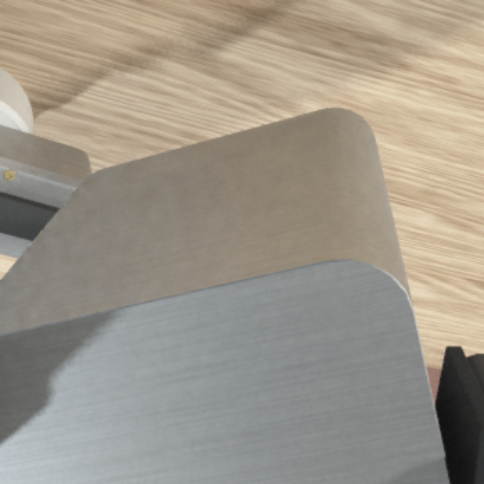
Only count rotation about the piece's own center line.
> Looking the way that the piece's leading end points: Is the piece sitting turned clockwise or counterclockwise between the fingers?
Counterclockwise
